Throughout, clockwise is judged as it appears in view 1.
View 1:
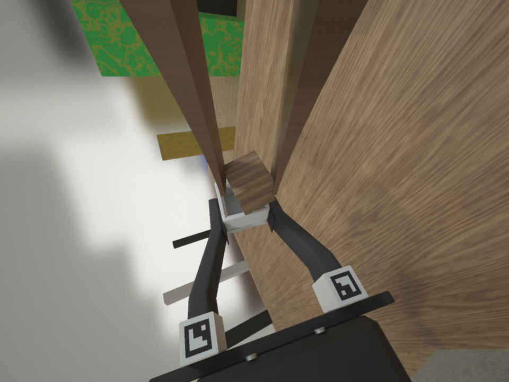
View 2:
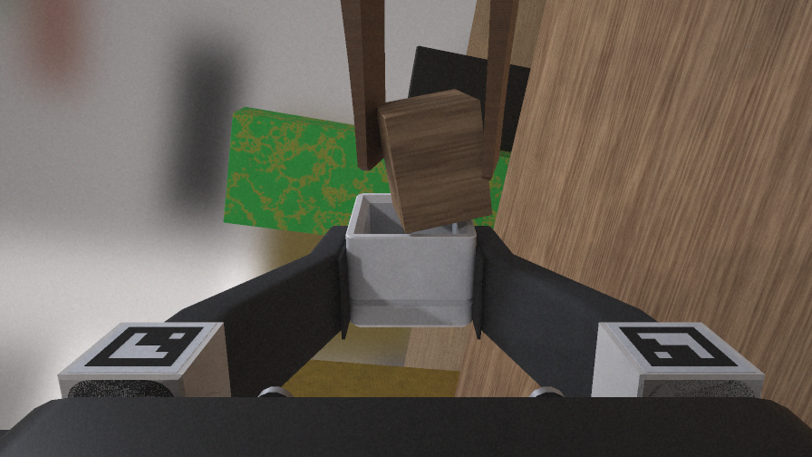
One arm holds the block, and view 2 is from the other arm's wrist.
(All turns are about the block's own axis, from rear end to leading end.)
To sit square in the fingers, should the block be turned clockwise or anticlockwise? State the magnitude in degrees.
25° clockwise

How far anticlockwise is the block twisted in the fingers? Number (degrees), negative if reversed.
+25

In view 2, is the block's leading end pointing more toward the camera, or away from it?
Away

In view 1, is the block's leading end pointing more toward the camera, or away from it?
Away
